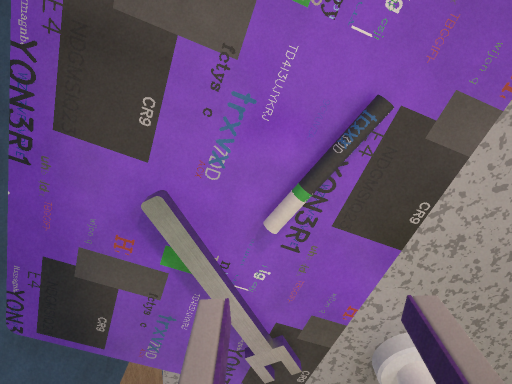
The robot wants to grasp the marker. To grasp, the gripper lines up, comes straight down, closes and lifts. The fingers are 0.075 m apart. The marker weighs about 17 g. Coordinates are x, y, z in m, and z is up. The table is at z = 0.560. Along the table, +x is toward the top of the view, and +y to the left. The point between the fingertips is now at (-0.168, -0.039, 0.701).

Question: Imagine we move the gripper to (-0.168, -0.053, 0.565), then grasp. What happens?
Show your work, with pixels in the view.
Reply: Open fingertips: (260, 186) and (346, 184)
Their height above the table: 0.005 m
Way in: clear.
The fingers overlap it by 0.011 m from their tips.
Width at the pads: 0.031 m
Once gripped, the pads press on it head-on.
Weight: about 17 g
Center of mass: (322, 170), 0.020 m horizontally from the middle of where it's gripped
The pads can hold that.
Answer: It's held firmly, and lifts cleanly.

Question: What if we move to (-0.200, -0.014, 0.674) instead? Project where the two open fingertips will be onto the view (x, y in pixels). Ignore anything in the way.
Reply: (192, 314) and (325, 311)

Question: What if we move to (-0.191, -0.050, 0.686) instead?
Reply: (255, 319) and (401, 316)

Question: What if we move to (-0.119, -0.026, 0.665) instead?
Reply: (204, 175) and (362, 171)

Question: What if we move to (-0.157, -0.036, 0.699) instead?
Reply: (221, 287) and (400, 284)
